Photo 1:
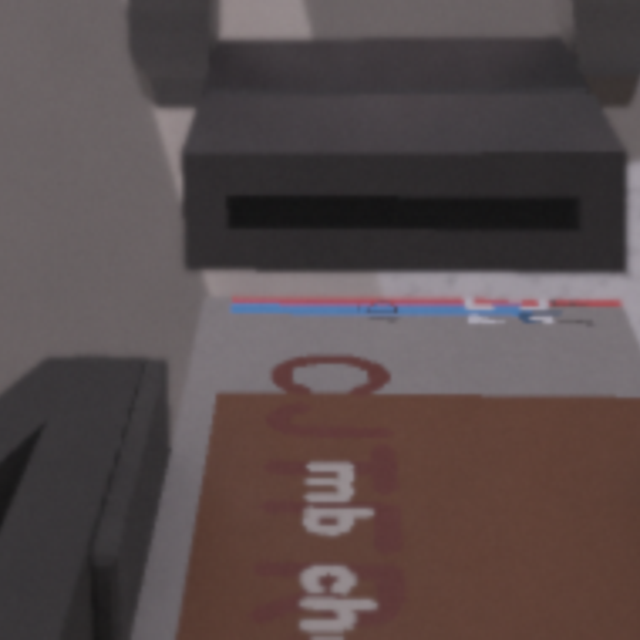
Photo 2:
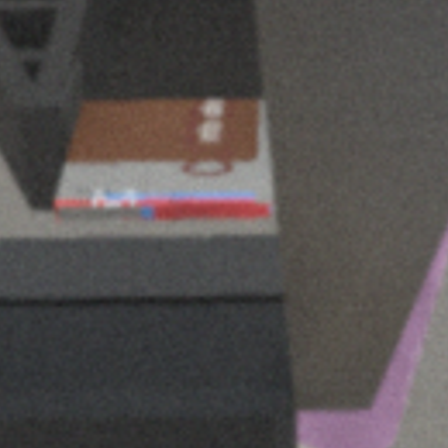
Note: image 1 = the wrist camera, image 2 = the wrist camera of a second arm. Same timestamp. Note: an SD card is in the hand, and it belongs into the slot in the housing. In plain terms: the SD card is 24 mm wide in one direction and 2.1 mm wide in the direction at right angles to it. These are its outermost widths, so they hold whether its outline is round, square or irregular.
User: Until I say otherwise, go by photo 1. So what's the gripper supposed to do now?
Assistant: It's lined up and straight, so guide it straight in.
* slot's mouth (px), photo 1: (401, 213)
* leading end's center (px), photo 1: (409, 314)
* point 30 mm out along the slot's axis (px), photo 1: (424, 436)
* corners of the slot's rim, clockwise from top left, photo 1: (226, 195), (581, 196), (581, 230), (227, 229)
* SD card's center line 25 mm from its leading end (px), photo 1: (437, 573)
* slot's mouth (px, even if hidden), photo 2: (151, 275)
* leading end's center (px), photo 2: (163, 211)
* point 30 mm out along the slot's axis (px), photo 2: (170, 163)
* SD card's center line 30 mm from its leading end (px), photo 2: (178, 113)
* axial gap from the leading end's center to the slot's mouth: 16.1 mm
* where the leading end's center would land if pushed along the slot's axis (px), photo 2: (152, 275)
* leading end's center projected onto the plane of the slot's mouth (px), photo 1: (399, 213)
